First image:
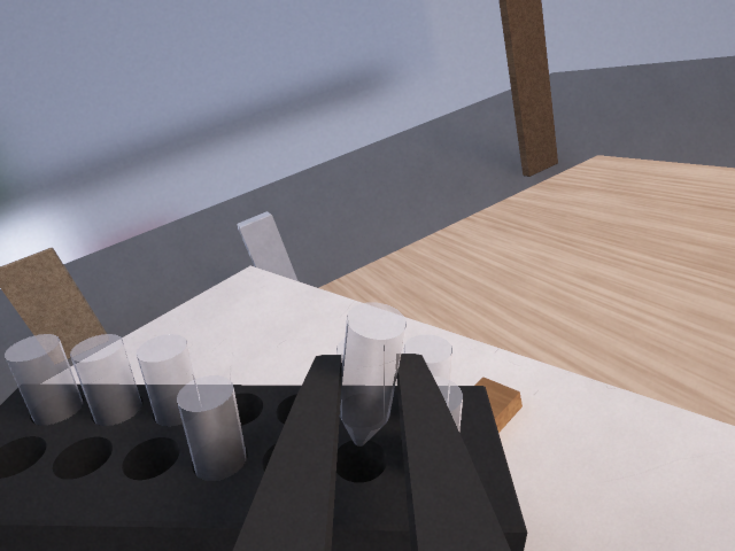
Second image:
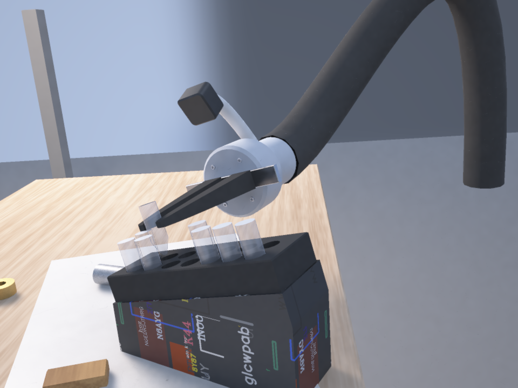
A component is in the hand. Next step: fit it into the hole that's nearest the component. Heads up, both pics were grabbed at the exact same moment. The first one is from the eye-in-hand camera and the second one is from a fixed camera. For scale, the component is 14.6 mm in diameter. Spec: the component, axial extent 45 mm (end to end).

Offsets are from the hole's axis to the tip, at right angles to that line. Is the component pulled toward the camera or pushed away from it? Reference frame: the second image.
pulled
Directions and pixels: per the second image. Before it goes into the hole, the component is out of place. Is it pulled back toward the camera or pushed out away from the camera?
Pulled back
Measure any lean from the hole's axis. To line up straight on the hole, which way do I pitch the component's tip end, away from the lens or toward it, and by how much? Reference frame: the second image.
Away from the lens, 9°
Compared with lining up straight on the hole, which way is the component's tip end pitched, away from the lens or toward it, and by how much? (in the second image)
Toward the lens, 9°
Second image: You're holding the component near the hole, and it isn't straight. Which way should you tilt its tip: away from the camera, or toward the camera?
away
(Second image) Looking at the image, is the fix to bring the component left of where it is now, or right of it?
The fix is to bring it right.
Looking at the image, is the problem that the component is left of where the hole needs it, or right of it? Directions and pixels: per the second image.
It's left of it.
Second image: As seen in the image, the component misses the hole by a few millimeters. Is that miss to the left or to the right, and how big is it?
To the left, 3 mm
